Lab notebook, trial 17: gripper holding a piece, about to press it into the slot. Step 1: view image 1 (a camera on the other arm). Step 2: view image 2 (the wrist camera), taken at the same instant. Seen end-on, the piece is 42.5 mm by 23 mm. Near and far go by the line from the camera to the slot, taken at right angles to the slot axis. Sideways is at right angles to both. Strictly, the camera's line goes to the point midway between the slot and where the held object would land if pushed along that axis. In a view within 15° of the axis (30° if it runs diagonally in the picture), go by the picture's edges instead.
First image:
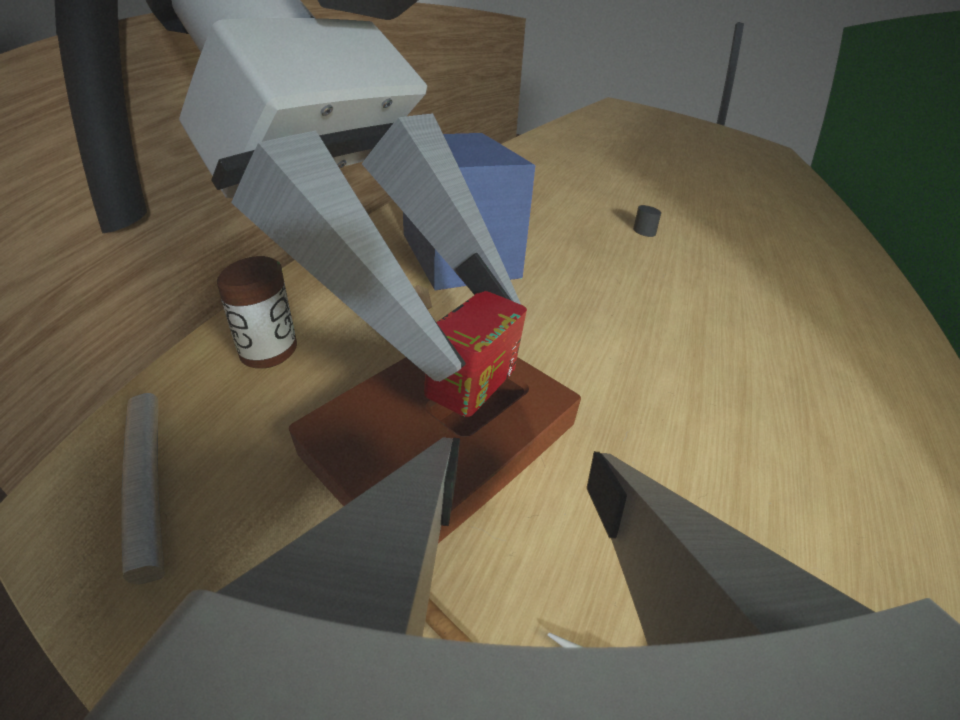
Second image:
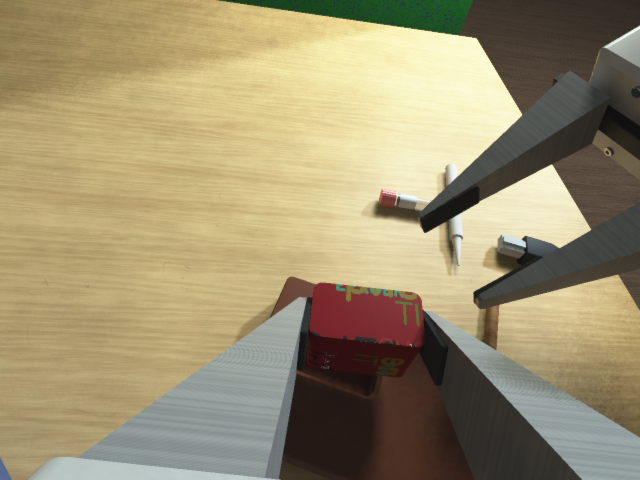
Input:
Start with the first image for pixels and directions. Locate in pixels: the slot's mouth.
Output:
(478, 397)
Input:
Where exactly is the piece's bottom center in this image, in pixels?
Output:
(471, 380)
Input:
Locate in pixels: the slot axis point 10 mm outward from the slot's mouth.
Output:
(479, 381)
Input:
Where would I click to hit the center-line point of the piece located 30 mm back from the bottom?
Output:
(479, 320)
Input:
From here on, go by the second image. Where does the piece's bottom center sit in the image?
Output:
(356, 347)
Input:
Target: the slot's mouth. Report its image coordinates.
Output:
(335, 356)
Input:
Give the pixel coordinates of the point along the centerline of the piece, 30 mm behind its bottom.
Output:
(367, 314)
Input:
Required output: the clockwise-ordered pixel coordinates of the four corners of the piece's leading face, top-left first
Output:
(311, 318), (402, 328), (405, 378), (305, 367)
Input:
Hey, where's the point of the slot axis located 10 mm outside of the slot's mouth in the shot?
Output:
(339, 348)
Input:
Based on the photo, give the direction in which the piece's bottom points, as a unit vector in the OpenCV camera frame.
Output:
[-0.07, 0.63, 0.77]
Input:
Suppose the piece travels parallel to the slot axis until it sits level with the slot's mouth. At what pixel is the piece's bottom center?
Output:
(349, 359)
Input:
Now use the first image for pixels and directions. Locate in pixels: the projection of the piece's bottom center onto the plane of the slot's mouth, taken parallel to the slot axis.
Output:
(470, 405)
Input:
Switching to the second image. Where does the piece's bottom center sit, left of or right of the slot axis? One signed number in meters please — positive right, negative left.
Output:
0.0064
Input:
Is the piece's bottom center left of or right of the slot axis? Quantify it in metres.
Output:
right, 0.0064 m
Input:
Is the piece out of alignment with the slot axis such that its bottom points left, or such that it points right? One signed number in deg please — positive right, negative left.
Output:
5
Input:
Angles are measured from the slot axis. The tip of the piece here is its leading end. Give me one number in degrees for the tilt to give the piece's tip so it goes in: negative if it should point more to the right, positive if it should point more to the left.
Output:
+5°
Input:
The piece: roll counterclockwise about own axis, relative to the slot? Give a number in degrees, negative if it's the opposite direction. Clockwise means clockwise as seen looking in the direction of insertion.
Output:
12
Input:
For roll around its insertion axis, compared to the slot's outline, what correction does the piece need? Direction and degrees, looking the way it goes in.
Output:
Clockwise 12°
